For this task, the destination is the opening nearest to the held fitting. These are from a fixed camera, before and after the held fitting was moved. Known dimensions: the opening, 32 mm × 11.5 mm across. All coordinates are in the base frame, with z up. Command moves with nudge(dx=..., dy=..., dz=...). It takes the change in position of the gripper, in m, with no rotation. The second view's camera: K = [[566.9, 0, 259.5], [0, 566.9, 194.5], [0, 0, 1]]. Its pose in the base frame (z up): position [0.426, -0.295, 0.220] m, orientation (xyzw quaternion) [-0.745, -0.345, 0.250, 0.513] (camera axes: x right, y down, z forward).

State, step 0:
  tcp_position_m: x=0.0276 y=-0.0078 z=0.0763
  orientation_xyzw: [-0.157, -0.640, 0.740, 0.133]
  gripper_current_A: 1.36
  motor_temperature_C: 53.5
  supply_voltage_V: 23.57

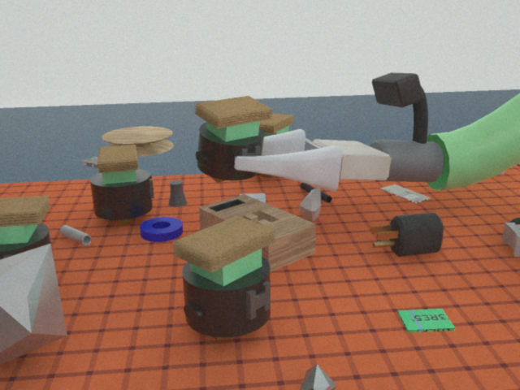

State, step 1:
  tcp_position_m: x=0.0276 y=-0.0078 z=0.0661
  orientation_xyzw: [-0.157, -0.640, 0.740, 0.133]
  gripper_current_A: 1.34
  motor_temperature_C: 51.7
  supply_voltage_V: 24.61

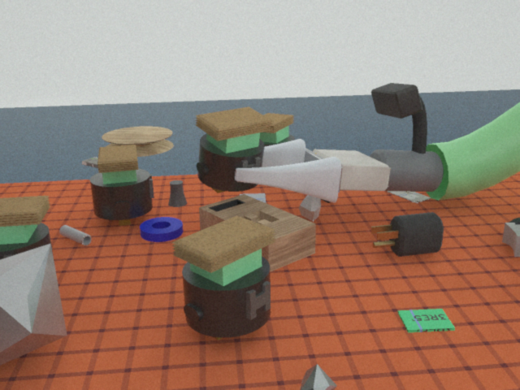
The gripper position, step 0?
x=0.0276 y=-0.0078 z=0.0763
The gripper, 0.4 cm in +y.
nudge(dx=0.0000, dy=0.0040, dz=0.0000)
